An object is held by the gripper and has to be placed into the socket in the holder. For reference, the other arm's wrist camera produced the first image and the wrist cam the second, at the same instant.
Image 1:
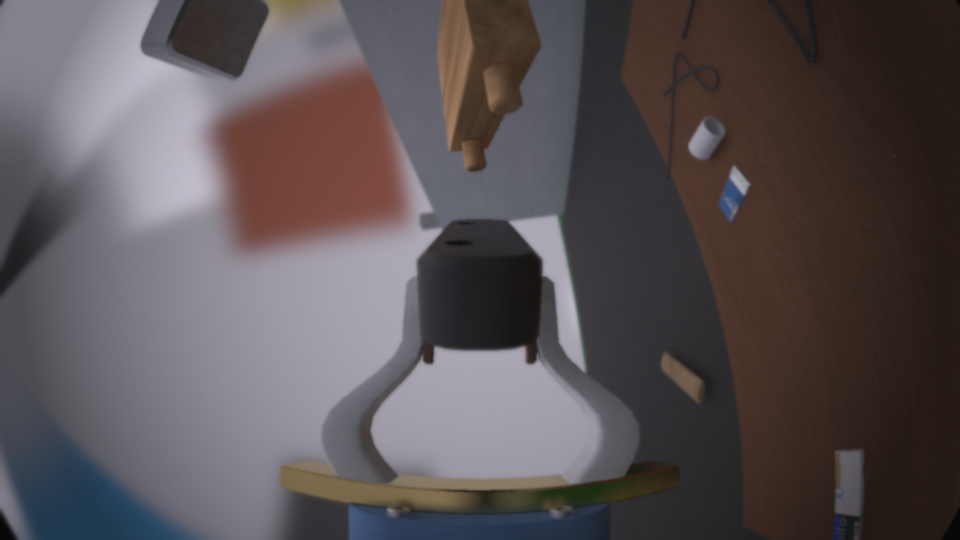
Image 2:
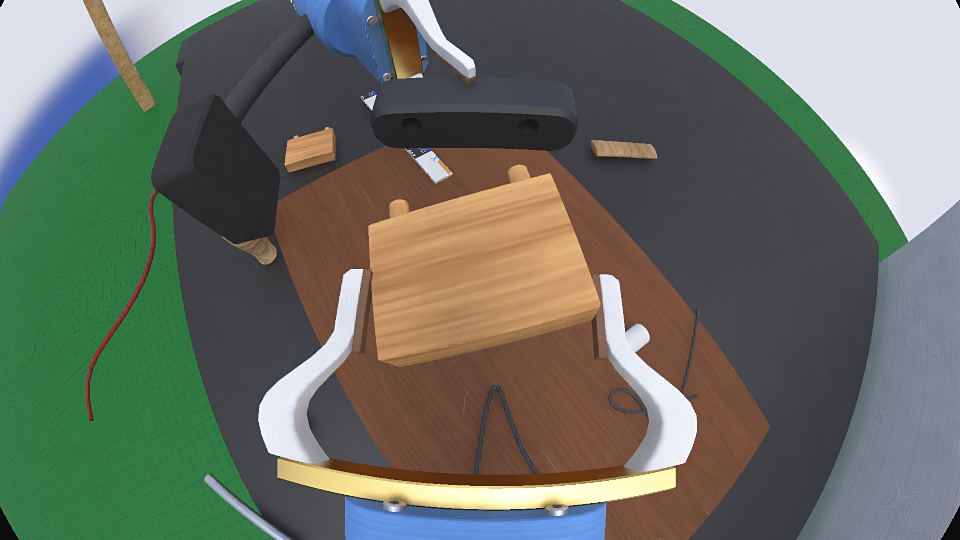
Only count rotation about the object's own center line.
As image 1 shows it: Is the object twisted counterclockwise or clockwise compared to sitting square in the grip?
Clockwise
